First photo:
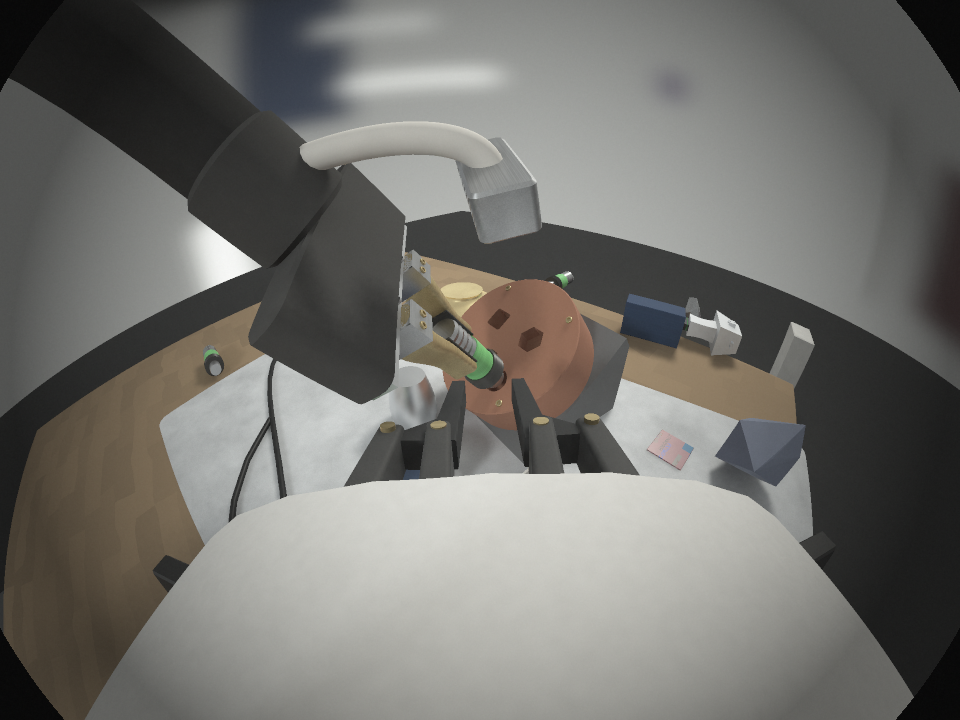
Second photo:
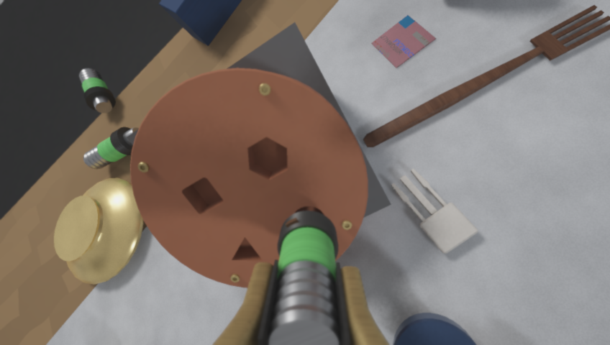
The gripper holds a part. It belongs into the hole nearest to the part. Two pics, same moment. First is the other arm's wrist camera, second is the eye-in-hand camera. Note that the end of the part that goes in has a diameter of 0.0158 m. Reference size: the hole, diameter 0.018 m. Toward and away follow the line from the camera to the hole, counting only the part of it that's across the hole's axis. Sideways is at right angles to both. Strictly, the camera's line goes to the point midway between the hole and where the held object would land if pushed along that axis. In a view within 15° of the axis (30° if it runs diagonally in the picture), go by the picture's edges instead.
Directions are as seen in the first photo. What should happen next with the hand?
It's lined up and straight, so guide it straight in.
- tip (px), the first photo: (494, 378)
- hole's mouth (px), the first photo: (496, 380)
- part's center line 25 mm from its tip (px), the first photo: (477, 363)
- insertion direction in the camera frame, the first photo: [0.52, 0.46, 0.72]
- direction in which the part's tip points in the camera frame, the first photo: [0.52, 0.47, 0.72]
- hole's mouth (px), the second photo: (308, 221)
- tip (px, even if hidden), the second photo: (308, 223)
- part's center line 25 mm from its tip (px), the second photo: (307, 253)
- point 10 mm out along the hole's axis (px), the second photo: (308, 232)
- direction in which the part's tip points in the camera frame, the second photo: [0.04, -0.33, 0.94]
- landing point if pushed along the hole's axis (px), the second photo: (308, 221)
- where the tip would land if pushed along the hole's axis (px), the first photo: (496, 379)
